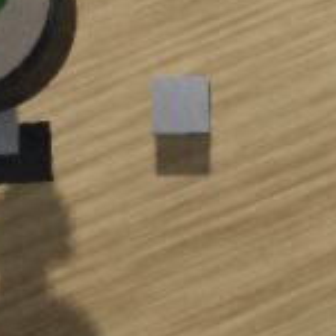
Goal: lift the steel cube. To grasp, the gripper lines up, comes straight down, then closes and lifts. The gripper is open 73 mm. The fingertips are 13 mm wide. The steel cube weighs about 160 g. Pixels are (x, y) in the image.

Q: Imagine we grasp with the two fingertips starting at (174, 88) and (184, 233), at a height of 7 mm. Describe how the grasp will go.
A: A finger hits the steel cube on the way in.
